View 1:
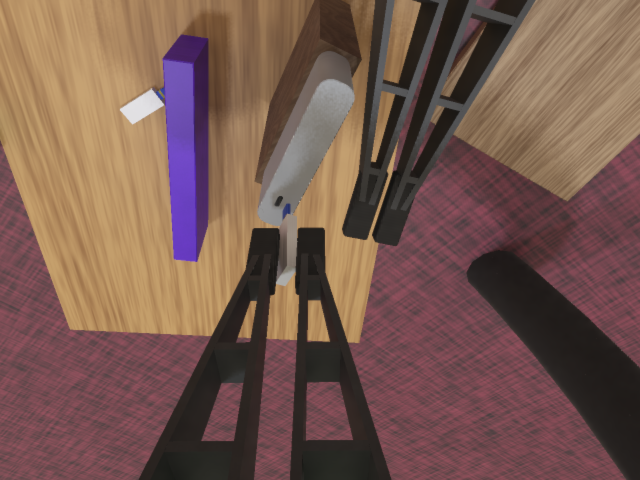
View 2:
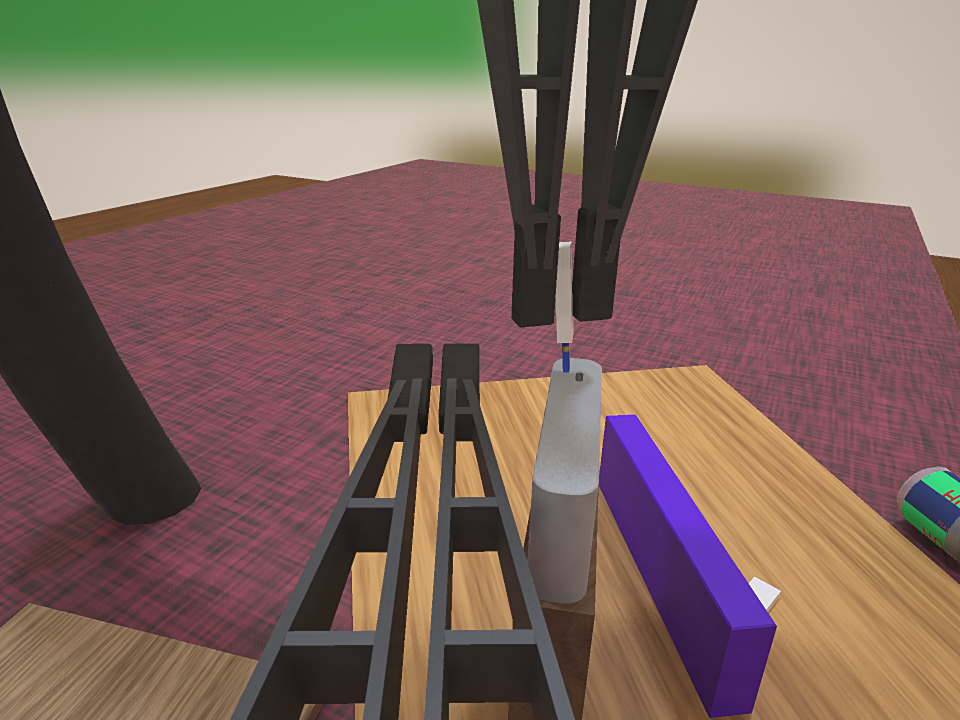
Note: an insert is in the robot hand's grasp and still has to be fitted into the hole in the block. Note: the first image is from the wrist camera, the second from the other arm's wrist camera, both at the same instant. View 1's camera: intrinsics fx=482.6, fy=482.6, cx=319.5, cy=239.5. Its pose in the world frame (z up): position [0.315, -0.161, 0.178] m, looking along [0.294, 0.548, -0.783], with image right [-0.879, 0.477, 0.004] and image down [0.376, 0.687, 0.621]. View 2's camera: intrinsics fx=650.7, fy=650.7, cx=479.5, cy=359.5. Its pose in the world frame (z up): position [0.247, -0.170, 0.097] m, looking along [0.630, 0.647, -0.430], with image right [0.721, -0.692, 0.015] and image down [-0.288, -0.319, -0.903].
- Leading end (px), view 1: (286, 207)
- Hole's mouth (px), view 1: (278, 201)
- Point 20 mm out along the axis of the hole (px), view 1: (275, 231)
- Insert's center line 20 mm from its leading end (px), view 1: (286, 244)
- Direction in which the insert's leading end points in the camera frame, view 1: [-0.04, -0.74, 0.67]
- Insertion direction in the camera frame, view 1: [0.00, -0.62, 0.78]
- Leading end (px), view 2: (566, 369)
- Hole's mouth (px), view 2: (579, 376)
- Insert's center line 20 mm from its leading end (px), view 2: (564, 300)
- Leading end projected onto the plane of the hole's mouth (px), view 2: (566, 375)
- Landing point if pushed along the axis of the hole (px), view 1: (286, 205)
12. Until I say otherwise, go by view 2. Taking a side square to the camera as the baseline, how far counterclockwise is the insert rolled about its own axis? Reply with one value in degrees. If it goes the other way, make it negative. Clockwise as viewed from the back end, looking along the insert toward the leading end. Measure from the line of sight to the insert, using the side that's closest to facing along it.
-3
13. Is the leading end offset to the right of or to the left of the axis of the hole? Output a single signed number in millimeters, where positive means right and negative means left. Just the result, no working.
-3.8
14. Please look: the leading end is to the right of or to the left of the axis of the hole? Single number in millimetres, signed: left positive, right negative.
3.8
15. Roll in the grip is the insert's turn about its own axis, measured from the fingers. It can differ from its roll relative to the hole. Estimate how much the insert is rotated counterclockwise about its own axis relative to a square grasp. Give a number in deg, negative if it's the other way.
-26
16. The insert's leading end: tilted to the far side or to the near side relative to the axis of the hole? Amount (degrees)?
8 degrees to the near side
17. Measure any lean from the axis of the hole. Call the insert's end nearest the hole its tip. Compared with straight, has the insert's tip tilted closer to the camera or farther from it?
Closer to the camera.
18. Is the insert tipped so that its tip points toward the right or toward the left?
Its tip points toward the right.
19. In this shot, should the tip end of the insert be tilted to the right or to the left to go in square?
It should be tilted to the left.
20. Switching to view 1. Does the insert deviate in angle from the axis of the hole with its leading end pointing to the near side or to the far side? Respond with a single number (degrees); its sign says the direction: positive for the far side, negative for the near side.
-9
